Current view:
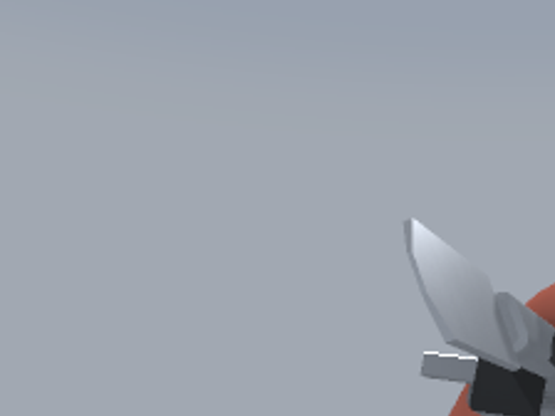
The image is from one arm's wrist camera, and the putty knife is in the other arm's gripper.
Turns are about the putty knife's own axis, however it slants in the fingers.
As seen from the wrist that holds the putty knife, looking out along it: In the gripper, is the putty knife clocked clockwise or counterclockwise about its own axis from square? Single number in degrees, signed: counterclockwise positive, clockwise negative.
-28
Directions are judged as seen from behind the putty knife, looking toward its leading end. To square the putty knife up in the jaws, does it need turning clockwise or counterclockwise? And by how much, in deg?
Counterclockwise, 28 degrees
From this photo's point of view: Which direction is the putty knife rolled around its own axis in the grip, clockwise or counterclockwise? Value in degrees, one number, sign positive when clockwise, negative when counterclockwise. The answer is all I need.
-28
